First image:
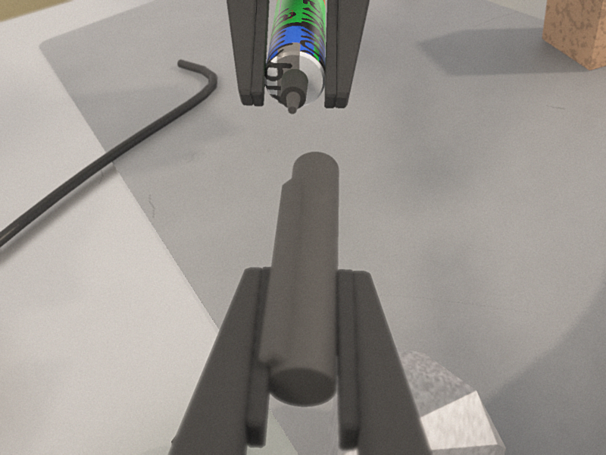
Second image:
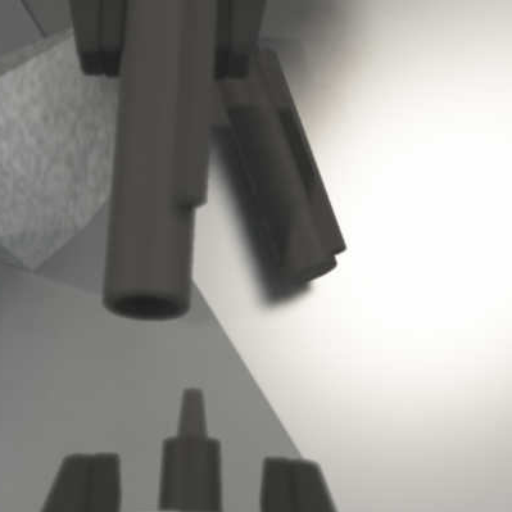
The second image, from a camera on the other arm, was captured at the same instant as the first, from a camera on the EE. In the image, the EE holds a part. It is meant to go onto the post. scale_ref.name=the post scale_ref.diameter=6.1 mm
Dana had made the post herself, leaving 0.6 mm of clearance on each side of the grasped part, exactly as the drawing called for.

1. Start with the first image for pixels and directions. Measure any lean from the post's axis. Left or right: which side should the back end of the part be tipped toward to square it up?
Right
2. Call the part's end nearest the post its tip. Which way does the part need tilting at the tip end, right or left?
Left
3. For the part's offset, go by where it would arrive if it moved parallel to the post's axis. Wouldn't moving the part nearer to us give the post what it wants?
Yes
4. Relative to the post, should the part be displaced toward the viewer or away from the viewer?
Toward the viewer
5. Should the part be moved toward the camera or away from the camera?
toward the camera
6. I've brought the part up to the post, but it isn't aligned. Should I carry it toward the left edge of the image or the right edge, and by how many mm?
The left edge, 5.4 mm
